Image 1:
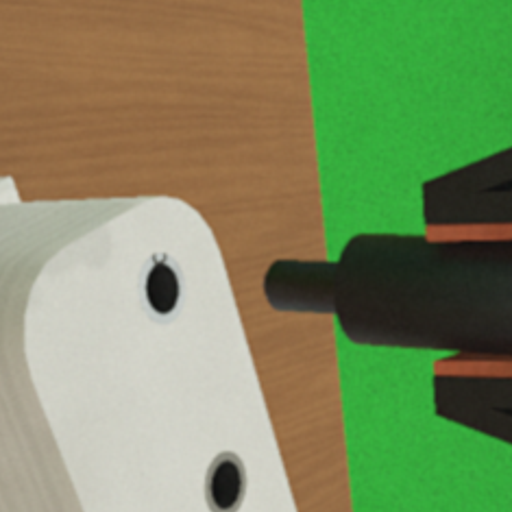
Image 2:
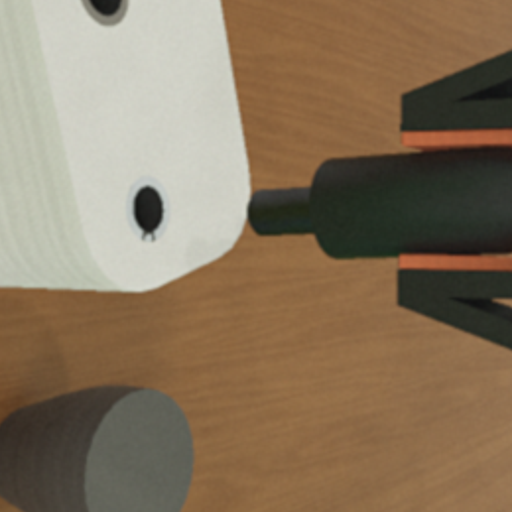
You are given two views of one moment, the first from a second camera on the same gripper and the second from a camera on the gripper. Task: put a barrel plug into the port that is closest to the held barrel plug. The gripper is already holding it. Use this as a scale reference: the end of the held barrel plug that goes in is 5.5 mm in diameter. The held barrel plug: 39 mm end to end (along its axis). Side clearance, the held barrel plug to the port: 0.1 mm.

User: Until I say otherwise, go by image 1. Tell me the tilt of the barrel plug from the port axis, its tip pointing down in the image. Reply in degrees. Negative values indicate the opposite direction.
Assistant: -3

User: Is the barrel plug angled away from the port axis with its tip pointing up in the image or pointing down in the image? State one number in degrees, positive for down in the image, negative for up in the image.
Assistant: -3

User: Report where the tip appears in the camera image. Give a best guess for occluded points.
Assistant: [273, 284]

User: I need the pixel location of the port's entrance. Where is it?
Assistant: [162, 288]

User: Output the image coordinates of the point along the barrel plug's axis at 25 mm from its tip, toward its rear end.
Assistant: [486, 295]

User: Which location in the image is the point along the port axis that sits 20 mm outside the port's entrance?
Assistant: [313, 288]

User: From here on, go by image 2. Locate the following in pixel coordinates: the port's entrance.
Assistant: [148, 209]

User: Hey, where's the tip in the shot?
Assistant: [255, 213]

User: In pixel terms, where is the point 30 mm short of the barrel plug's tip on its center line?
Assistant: [490, 201]

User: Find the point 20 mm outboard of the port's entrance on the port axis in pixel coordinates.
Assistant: [286, 209]

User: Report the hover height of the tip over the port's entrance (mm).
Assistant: 15.3 mm

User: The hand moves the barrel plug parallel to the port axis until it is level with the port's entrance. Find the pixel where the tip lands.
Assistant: [151, 213]

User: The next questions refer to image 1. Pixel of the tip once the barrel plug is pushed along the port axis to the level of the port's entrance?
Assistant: [158, 285]
